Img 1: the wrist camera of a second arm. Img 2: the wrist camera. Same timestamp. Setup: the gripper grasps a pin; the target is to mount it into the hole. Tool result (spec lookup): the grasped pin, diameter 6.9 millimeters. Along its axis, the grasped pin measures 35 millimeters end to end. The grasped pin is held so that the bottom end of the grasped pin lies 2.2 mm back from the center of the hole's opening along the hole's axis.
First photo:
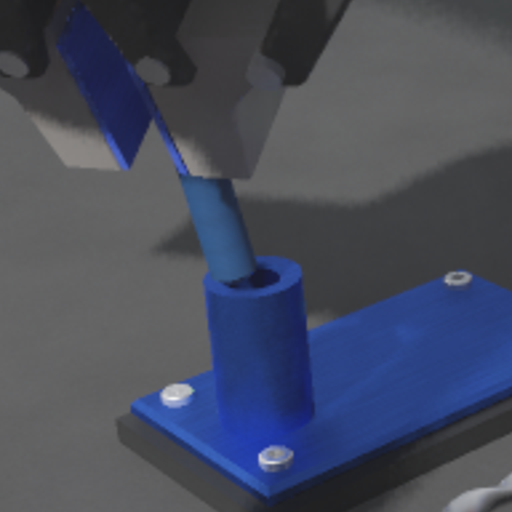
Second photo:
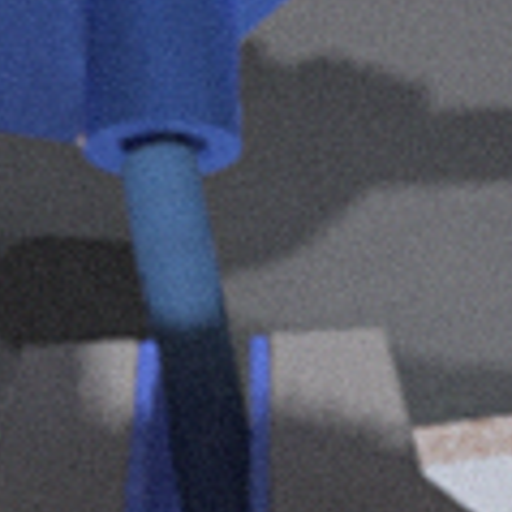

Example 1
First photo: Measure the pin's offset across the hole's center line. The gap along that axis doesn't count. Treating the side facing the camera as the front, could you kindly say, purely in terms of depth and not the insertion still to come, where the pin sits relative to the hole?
In front of it
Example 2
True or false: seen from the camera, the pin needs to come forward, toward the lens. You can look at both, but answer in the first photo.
False
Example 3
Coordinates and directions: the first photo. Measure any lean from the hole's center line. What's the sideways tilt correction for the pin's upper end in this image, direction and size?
Right, 10°
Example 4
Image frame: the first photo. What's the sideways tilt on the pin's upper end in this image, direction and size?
Left, 10°
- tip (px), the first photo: [236, 277]
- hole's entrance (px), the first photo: [252, 276]
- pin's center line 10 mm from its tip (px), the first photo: [217, 215]
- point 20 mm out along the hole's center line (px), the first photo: [239, 149]
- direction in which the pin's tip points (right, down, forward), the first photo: [0.25, 0.90, 0.36]
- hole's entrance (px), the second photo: [162, 150]
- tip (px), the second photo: [156, 151]
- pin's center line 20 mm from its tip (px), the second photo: [195, 359]
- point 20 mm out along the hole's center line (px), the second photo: [166, 359]
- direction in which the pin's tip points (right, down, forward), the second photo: [-0.20, -0.91, 0.36]
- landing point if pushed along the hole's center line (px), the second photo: [155, 128]
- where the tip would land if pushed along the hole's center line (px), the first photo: [237, 291]
